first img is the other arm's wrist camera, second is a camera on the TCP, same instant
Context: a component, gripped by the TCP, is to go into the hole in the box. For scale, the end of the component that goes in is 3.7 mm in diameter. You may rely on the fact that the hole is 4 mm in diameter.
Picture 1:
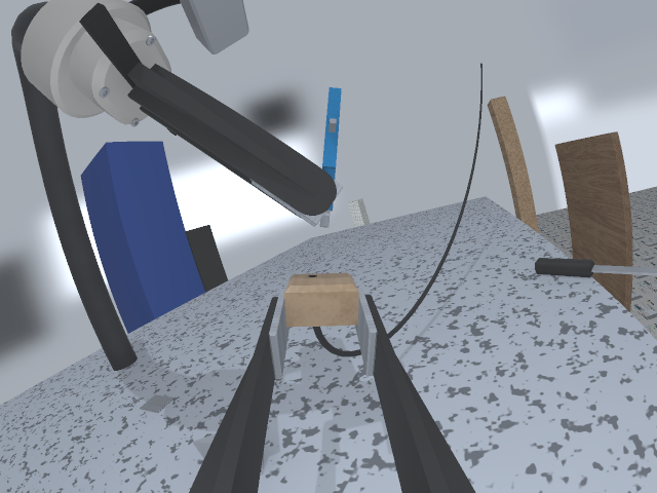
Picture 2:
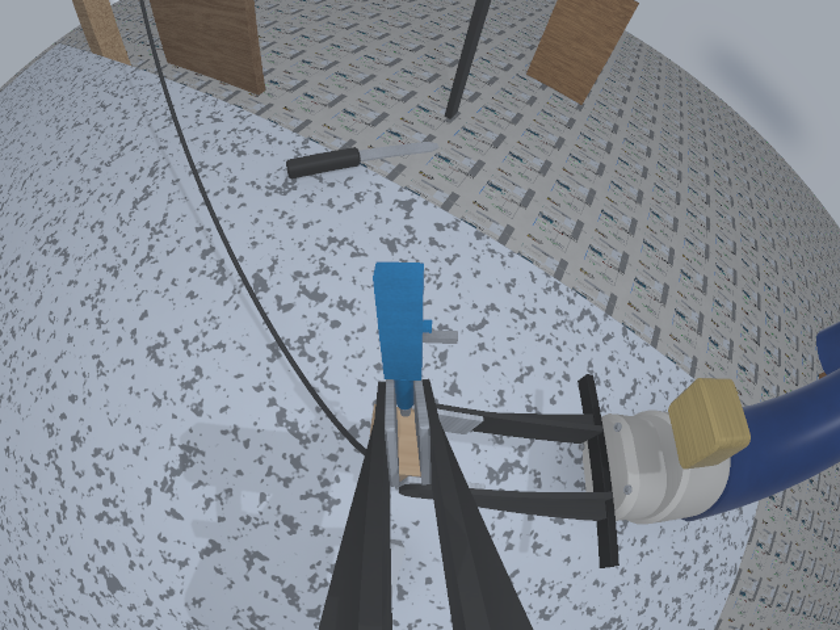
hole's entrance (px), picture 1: [312, 276]
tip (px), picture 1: [324, 226]
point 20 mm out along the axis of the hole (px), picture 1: [311, 229]
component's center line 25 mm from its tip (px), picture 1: [328, 167]
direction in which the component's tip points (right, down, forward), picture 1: [-0.07, 1.00, -0.04]
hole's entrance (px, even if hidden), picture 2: [387, 444]
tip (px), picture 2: [405, 412]
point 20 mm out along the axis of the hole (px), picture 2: [393, 426]
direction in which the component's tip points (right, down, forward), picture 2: [-0.01, 0.69, 0.72]
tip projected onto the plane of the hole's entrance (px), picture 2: [397, 433]
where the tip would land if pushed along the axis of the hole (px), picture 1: [325, 277]
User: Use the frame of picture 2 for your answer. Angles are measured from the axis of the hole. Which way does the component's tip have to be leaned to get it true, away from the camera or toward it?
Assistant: Away
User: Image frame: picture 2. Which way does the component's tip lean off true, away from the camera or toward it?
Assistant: Toward
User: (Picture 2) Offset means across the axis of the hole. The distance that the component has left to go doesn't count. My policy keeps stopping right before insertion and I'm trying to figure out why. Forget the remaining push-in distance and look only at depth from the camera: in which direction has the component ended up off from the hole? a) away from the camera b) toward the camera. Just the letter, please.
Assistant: a
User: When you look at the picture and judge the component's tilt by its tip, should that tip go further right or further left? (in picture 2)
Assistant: The tip should go further left.
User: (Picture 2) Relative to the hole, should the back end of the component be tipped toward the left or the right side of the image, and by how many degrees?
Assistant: Toward the right side, 11 degrees
